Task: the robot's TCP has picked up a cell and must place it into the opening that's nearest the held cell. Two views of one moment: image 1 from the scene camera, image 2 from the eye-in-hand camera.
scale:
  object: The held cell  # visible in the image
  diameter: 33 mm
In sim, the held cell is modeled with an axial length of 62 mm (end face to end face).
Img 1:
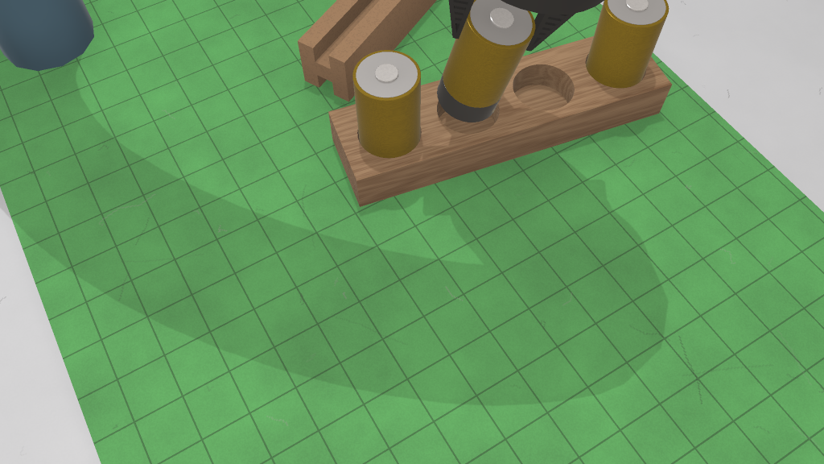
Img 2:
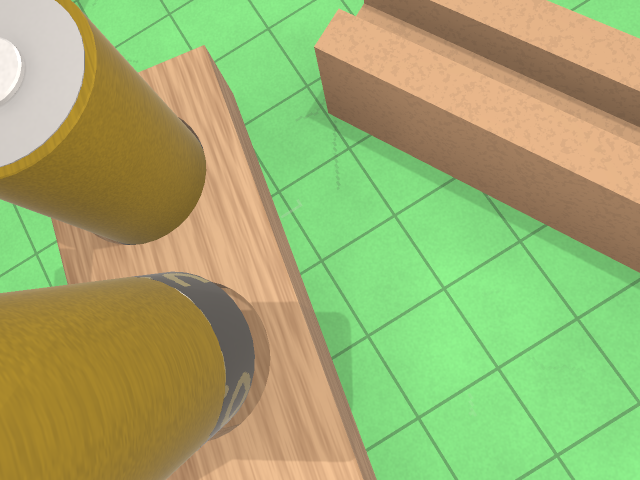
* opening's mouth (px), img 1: (468, 109)
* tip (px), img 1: (466, 96)
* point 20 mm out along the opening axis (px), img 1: (470, 83)
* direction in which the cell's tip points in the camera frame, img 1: [-0.19, 0.41, 0.89]
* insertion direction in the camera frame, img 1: [0.00, 0.52, 0.86]
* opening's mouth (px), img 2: (192, 359)
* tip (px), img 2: (176, 354)
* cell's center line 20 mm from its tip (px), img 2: (111, 385)
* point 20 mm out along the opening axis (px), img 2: (149, 364)
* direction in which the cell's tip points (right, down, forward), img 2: [0.21, 0.00, 0.98]
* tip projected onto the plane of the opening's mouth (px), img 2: (194, 353)
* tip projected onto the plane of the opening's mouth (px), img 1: (465, 108)
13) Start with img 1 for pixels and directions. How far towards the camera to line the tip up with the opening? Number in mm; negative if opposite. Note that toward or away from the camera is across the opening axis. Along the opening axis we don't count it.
0.2
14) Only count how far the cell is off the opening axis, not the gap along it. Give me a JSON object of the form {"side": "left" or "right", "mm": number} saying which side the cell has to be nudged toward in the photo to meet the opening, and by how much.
{"side": "right", "mm": 1.3}
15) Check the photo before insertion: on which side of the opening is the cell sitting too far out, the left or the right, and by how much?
The left, 1.3 mm
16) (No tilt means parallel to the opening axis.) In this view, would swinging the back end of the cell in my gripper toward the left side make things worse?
No
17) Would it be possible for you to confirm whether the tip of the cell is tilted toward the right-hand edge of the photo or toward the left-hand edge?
It is tilted toward the left-hand edge.
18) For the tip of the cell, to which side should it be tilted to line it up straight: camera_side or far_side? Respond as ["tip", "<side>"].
["tip", "camera_side"]
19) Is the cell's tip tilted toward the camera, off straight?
No.
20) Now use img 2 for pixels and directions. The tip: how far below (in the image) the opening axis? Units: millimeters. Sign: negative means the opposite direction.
-1.2
